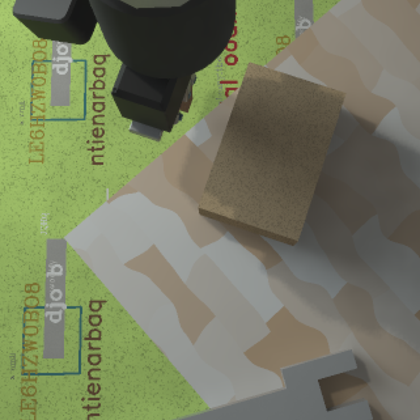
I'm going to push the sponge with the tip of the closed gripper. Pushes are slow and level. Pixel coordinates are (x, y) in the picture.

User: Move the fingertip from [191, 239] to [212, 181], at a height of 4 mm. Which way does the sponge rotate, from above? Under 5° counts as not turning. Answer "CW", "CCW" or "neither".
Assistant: CW
